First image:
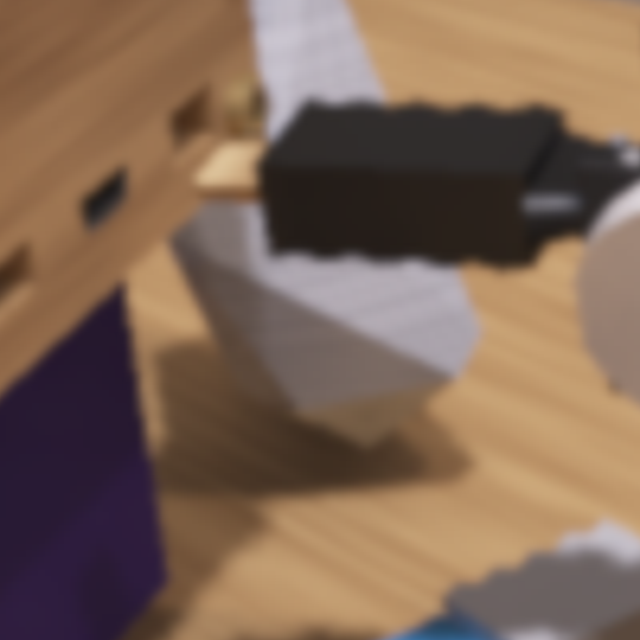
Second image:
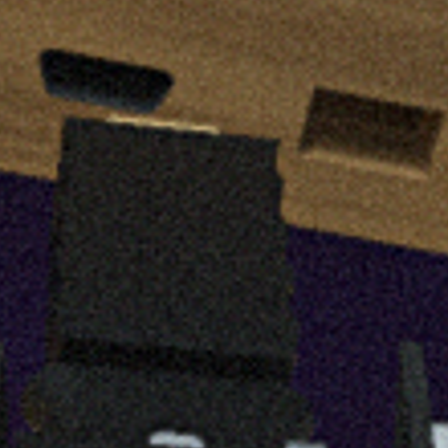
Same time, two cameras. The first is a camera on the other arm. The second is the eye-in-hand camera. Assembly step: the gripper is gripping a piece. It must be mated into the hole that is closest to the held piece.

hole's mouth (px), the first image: (105,200)
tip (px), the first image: (210,173)
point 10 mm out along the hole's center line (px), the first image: (213,206)
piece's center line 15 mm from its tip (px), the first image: (380,180)
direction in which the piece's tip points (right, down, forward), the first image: [-0.91, -0.04, 0.42]
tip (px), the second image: (161,135)
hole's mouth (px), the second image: (104,82)
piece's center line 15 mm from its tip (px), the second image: (164,265)
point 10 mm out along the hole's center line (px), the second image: (97,158)
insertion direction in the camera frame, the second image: [0.00, -0.55, 0.83]
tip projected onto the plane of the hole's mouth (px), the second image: (164,74)
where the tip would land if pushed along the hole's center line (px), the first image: (122,169)

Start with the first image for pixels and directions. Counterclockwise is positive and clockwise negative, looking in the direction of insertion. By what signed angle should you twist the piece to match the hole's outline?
-4°

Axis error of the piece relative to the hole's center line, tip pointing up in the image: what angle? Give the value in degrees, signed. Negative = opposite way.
-1

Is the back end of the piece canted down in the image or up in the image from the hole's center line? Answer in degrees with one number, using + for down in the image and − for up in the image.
-1

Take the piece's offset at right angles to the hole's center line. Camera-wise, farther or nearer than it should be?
Farther

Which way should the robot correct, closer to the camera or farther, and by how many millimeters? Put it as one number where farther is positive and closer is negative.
-3 mm

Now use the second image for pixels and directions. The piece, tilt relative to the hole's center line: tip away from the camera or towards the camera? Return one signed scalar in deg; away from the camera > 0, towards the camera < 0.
0
